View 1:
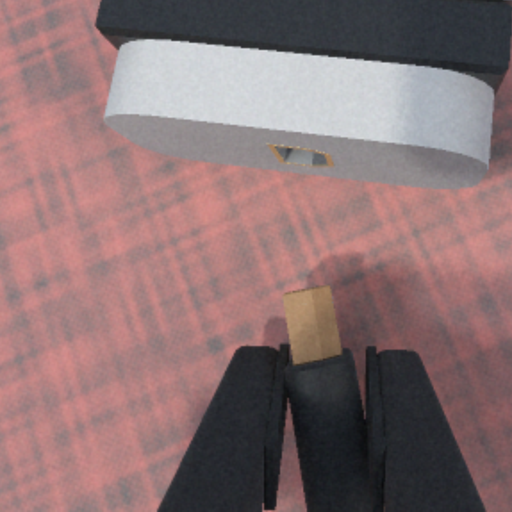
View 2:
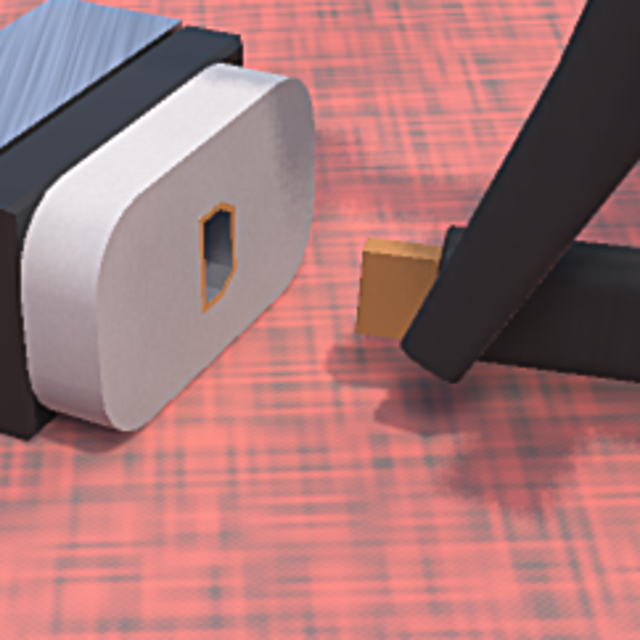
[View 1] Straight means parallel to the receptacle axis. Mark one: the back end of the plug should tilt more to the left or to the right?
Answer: left
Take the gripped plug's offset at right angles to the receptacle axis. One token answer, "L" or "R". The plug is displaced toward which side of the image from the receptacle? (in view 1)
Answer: R
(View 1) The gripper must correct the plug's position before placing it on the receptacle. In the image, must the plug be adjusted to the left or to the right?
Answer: To the left
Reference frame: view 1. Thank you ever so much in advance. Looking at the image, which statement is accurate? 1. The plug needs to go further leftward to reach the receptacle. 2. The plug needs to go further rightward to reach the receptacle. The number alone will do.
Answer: 1
